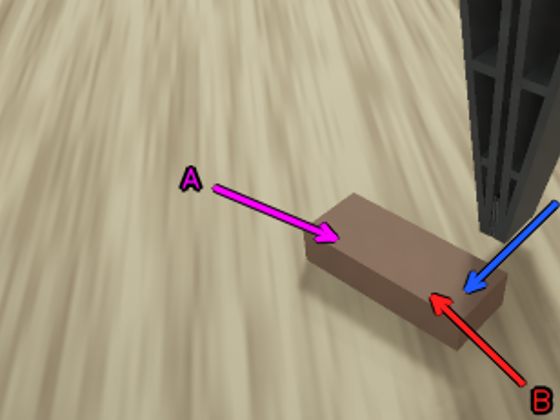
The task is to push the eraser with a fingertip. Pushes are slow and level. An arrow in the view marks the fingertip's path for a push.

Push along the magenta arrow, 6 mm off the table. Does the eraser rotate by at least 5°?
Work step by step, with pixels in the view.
The push goes from (215, 188) to (334, 238).
In the view, it goes mostly right.
The center of mass is at (401, 266).
The push's line passes through the center of mass.
Pushing right, through the center of mass, slides it with almost no turn.
Answer: No.
